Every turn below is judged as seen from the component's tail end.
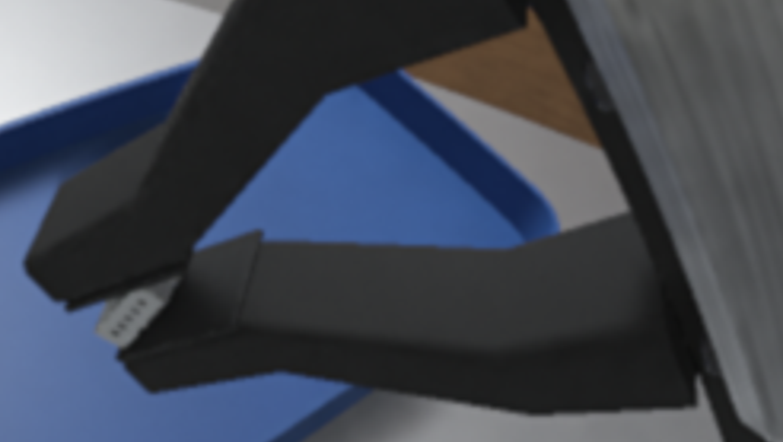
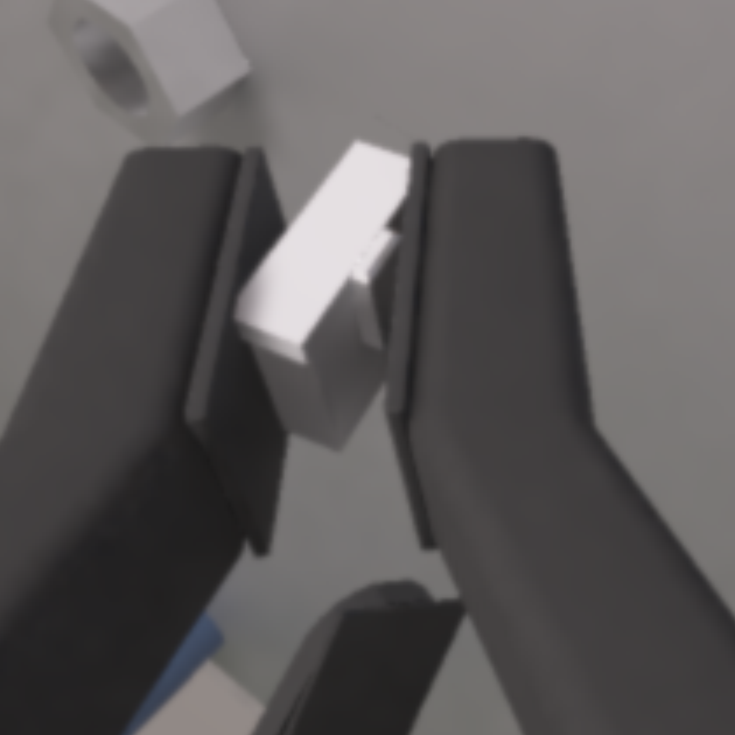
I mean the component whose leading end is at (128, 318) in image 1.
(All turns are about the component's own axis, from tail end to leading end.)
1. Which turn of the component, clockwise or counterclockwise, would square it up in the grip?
counterclockwise
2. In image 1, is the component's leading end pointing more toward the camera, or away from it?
toward
